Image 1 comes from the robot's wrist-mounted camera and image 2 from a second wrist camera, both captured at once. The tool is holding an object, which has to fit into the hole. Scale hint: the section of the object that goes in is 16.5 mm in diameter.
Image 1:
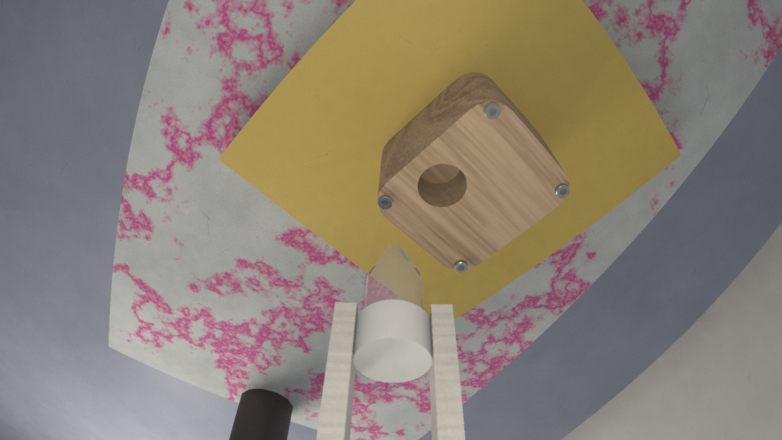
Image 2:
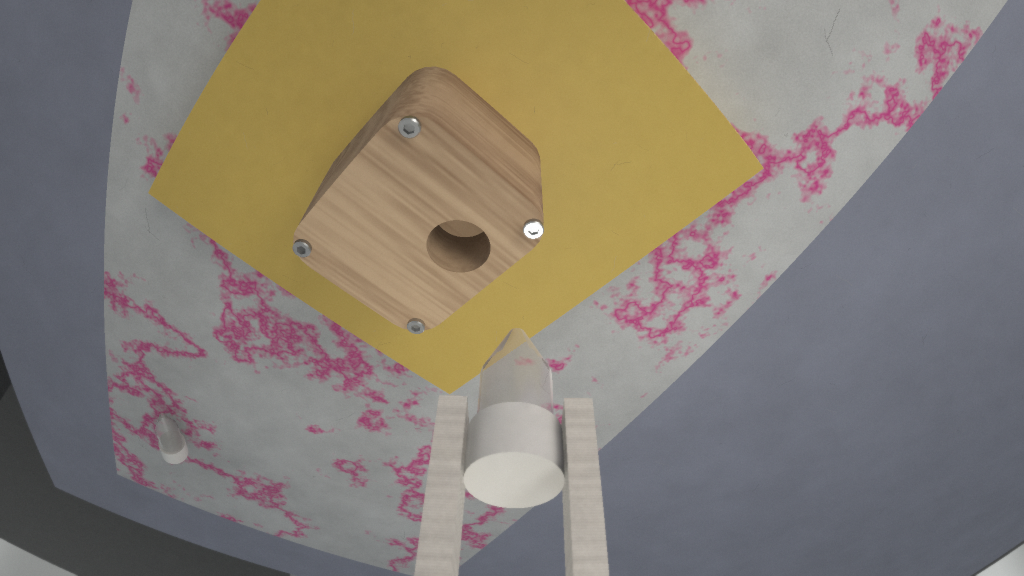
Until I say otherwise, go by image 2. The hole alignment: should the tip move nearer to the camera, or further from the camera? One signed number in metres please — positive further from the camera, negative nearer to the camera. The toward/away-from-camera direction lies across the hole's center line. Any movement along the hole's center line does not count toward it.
0.003
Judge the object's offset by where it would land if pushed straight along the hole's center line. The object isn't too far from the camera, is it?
No, it isn't.
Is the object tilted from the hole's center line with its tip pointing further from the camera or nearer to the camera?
Further
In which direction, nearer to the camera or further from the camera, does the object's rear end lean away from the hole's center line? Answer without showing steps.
Nearer
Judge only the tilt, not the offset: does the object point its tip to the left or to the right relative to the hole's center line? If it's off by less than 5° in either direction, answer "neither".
neither
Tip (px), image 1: (394, 248)
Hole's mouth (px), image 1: (442, 186)
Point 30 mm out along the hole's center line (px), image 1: (448, 230)
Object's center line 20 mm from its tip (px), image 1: (394, 293)
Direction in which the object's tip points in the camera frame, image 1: [0.02, -0.60, 0.80]
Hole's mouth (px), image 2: (458, 247)
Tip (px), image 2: (516, 334)
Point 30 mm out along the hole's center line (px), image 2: (448, 314)
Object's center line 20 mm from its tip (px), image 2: (515, 393)
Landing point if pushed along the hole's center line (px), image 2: (518, 243)
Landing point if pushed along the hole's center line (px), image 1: (396, 188)
